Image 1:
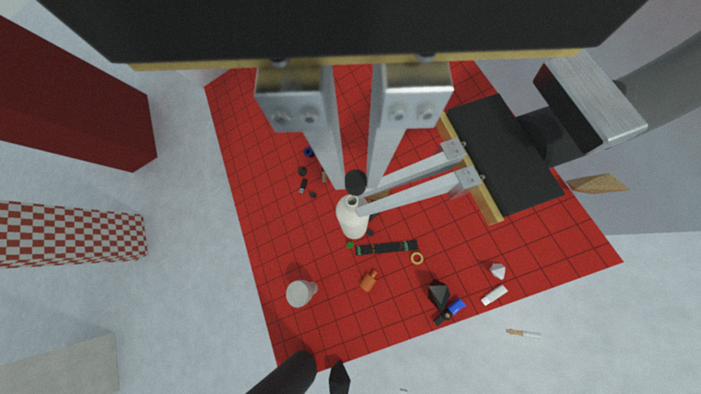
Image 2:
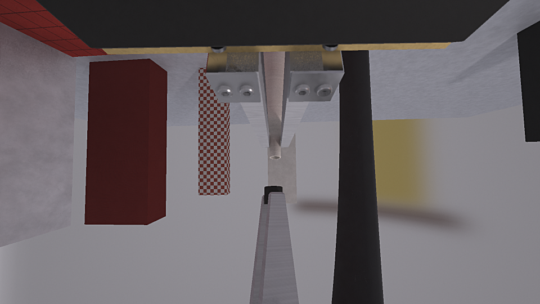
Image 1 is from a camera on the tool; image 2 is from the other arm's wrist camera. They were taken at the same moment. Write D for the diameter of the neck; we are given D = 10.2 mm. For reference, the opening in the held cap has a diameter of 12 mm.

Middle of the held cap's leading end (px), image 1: (355, 186)
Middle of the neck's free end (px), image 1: (352, 200)
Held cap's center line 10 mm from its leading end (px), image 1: (355, 181)
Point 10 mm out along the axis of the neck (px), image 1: (351, 197)
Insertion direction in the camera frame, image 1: [0.02, 0.29, 0.96]
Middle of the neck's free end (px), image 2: (275, 157)
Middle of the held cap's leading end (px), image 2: (273, 187)
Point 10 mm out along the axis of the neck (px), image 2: (275, 168)
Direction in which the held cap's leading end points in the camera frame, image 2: [0.00, -0.95, 0.32]
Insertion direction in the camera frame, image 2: [0.00, -0.95, 0.32]
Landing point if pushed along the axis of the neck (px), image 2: (273, 156)
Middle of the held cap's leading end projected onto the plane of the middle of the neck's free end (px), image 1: (356, 197)
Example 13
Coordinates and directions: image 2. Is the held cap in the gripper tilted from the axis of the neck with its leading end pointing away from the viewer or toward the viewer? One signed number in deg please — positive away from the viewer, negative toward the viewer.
0
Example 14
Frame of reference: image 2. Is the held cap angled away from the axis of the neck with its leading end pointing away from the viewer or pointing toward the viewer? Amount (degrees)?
0°
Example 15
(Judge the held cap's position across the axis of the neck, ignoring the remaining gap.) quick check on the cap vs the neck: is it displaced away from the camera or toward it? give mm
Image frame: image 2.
toward the camera, 4.2 mm
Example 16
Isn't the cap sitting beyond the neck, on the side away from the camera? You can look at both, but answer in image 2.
No
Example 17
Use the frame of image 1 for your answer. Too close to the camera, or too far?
Too far.
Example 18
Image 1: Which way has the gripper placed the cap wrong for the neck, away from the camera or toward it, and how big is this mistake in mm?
Away from the camera, 2.7 mm.
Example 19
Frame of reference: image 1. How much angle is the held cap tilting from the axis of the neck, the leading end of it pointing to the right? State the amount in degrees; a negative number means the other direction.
0
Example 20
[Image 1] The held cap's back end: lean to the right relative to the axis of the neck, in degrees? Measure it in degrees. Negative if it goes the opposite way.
0
